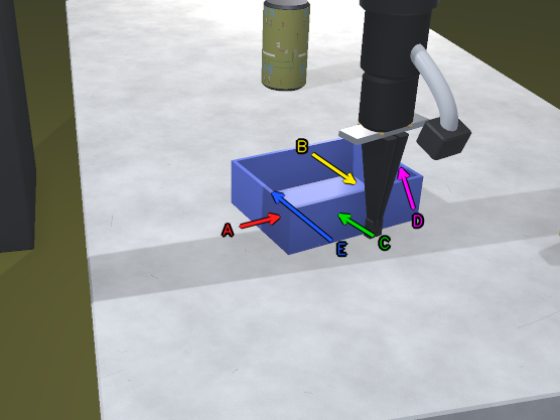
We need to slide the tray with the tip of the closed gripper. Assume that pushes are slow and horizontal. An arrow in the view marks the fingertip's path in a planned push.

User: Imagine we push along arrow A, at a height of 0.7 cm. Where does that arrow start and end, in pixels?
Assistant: From (241, 226) to (278, 217)

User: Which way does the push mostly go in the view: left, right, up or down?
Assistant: right

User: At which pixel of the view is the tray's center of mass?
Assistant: (323, 196)

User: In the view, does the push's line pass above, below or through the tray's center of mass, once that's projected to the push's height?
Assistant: Through it

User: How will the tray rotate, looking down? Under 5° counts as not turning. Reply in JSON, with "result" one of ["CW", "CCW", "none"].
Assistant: {"result": "none"}
